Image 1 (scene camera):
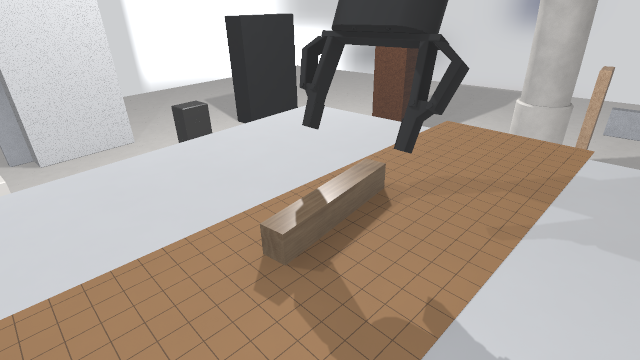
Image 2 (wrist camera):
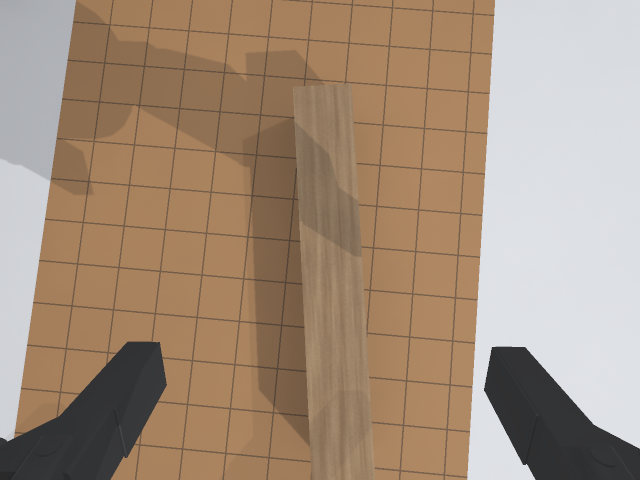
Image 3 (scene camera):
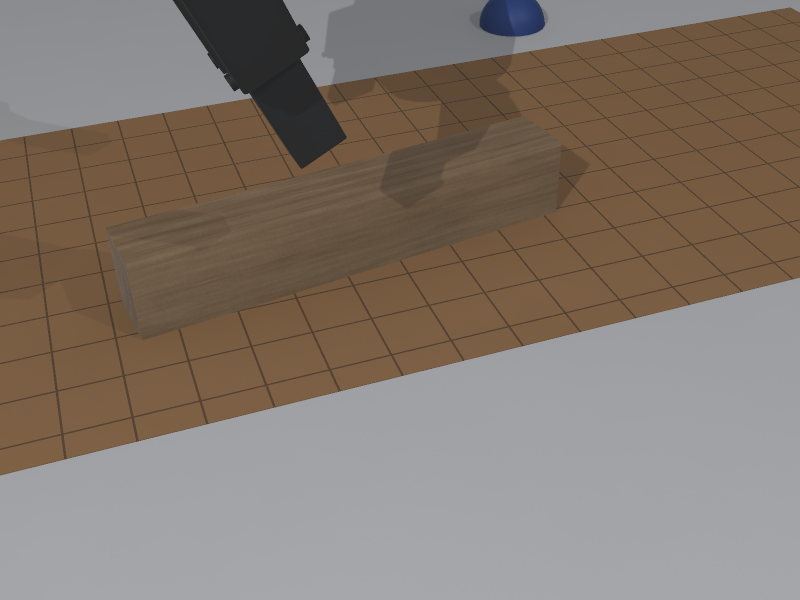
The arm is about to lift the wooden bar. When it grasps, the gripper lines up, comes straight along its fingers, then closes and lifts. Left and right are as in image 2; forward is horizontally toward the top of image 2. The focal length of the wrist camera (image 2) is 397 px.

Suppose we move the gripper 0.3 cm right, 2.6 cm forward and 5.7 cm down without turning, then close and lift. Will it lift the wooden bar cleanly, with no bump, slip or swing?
Yes.

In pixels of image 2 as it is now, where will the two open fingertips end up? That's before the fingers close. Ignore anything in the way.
(225, 274) and (440, 277)

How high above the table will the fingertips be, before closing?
1.6 cm

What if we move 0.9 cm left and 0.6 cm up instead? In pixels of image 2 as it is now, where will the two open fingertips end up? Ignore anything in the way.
(121, 367) and (462, 372)

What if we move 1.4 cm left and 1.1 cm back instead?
(113, 403) and (438, 408)

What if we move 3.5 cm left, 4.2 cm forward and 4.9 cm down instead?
(131, 235) and (353, 237)

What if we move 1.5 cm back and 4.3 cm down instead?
(206, 376) and (444, 380)

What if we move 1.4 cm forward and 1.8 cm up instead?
(137, 322) and (514, 327)

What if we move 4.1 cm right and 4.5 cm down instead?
(307, 338) and (542, 341)

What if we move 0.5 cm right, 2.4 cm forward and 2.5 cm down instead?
(206, 280) and (471, 283)
